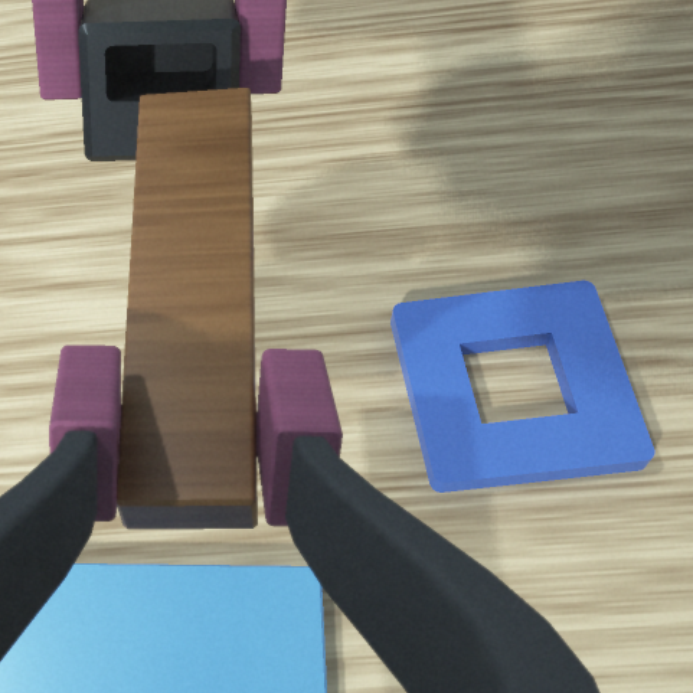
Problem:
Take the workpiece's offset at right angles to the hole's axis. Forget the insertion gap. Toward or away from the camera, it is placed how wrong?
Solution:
Too far away from the camera

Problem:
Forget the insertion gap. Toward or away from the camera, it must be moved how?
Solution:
Toward the camera

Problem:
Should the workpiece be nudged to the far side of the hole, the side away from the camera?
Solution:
No

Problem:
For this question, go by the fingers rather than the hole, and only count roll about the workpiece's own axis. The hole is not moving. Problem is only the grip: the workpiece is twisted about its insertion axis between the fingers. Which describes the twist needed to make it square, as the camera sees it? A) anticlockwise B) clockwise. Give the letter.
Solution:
B

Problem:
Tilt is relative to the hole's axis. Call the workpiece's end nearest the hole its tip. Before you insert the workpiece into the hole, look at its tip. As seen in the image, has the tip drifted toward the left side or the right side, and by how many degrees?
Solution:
The right side, 3 degrees

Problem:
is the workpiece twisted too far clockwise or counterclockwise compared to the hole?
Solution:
counterclockwise

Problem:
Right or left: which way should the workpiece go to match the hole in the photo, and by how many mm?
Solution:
Left, 6 mm

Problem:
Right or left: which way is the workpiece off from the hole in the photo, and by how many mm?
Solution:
Right, 6 mm

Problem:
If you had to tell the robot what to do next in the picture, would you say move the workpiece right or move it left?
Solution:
I'd say move it left.

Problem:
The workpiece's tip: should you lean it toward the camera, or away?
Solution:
away
